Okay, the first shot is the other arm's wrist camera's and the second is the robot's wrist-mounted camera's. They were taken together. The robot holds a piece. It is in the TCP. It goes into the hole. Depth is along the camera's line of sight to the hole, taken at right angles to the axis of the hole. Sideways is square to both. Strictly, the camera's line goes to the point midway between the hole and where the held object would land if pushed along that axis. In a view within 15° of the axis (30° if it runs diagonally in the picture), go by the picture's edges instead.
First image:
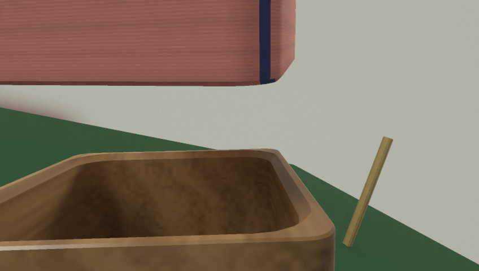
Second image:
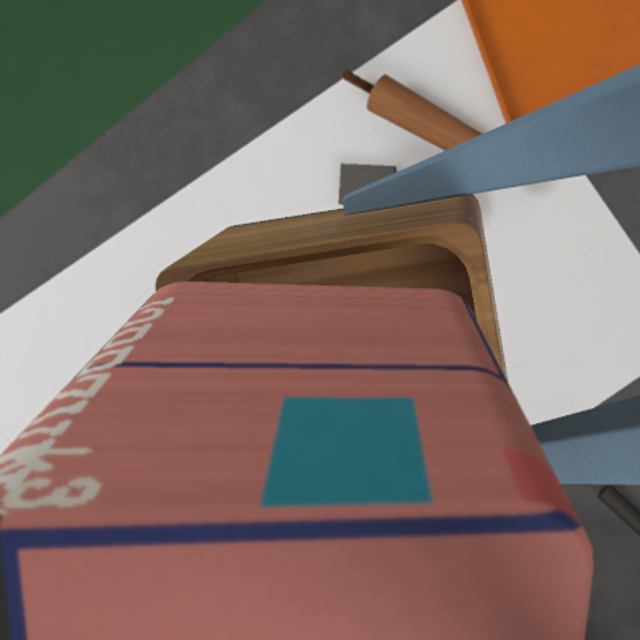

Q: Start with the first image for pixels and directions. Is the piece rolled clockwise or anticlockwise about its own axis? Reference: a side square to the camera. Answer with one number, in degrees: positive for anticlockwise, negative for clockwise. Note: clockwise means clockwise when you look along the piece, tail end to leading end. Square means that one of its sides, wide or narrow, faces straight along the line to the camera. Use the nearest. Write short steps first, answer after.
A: Across its leading end, its midline runs from (64, 69) to (286, 68)
Square to the camera, that would run from (37, 74) to (280, 64)
So it's rolled about 24° clockwise
=> -24

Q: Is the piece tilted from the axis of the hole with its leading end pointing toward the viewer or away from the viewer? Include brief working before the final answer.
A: If it were straight, the piece would be seen about 93° from end-on
It's seen about 85° from end-on
Its tail end leans 93 - 85 = 8° toward the viewer, so its leading end points away from the viewer
=> Away

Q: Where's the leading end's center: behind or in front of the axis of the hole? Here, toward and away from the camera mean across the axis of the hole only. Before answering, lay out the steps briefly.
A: The first image: leading end at (167, 69), hole at (155, 177)
The second image: leading end at (314, 434), hole at (348, 396)
Let g be the gap along the axis, d the offset away from the first image's camera, and s the offset to the right in the first image
s ≈ 4.2 mm
In the first image it looks 25.0 mm out along the axis: 0.97 g + 0.25 d - 0.01 s = 25.0
In the second image it looks -3.4 mm across the axis (right is positive): -0.73 d - 0.68 s = -3.4
Solving: g = 25.6 mm, d = 0.7 mm
=> Behind

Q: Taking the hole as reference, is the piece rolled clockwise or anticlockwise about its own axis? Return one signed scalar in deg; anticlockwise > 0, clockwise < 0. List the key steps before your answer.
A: Across its leading end, its midline runs from (64, 69) to (286, 68)
Matched to the hole, that would run from (48, 72) to (285, 66)
So it's rolled about 13° clockwise
=> -13

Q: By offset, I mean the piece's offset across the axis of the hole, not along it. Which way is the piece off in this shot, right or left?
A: It's off to the right.

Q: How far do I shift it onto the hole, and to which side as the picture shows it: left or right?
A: 4.2 mm to the left

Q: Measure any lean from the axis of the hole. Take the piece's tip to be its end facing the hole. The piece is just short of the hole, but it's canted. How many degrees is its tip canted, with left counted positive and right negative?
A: -2°

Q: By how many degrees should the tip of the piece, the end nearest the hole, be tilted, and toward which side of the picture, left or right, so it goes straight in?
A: 2° to the left
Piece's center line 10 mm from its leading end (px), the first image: (163, 24)
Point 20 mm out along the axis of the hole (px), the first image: (150, 94)
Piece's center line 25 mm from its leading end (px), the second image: (306, 502)
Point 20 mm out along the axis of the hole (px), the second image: (332, 437)
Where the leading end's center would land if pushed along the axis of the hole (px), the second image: (337, 380)
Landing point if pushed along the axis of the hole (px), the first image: (173, 175)

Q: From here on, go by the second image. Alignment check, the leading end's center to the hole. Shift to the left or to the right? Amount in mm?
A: 3.4 mm right
